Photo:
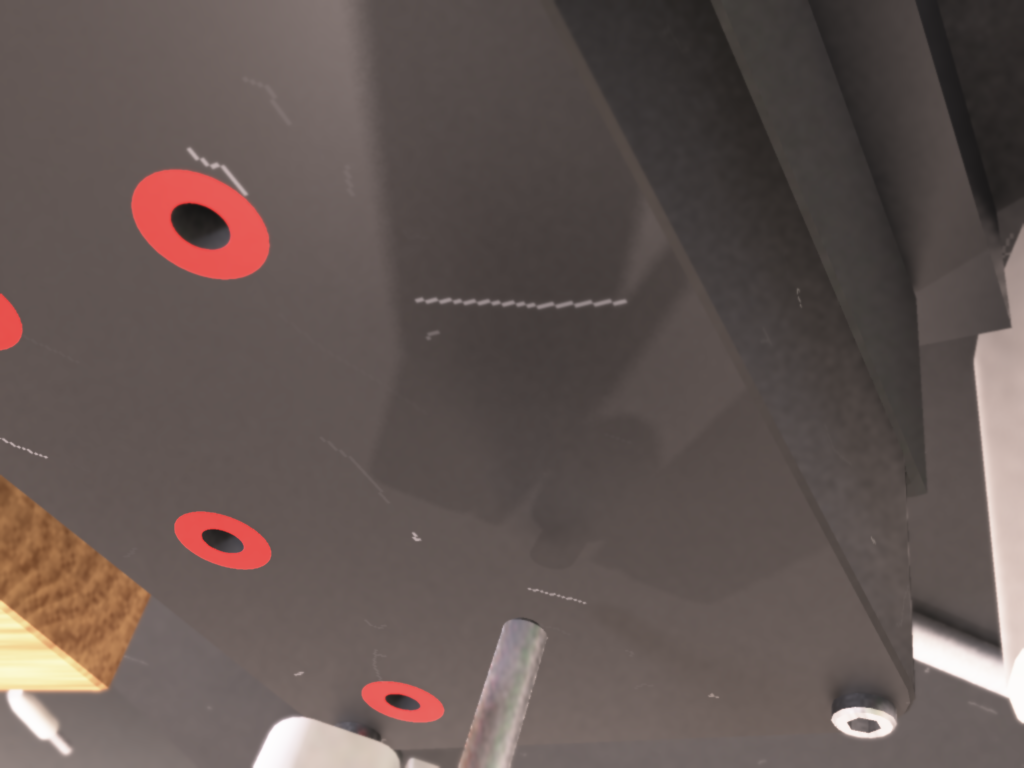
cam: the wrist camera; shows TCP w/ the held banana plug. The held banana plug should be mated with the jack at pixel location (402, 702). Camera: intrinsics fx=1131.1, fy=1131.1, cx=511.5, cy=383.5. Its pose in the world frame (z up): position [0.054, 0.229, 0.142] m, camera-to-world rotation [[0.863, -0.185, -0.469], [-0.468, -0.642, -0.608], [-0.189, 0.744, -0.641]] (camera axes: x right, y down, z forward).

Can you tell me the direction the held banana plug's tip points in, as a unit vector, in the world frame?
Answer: [0.05, -0.07, -1.00]
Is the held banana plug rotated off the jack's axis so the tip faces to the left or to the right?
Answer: Right
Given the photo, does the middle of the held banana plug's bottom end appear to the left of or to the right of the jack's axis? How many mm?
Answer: Right, 10.3 mm
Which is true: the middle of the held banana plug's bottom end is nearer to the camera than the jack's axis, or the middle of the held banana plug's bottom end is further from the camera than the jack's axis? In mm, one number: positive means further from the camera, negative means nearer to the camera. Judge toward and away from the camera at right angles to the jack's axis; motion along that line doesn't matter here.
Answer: -36.0
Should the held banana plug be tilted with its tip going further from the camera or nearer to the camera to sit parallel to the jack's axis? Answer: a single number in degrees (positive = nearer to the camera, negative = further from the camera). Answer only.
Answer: 1
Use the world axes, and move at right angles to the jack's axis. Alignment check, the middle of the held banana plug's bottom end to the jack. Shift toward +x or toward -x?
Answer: -x
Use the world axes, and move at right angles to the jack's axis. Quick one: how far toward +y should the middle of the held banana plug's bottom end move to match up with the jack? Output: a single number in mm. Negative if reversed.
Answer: -22.6
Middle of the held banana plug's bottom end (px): [527, 626]
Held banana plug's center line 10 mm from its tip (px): [495, 729]
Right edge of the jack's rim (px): [421, 706]
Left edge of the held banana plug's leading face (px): [512, 621]
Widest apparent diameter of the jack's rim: 38 px
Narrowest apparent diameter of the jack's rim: 16 px
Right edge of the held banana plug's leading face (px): [542, 631]
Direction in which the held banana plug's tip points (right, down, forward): [0.27, -0.71, 0.66]
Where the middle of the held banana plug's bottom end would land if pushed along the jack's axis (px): [538, 568]
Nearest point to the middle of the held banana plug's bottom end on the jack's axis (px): [389, 751]
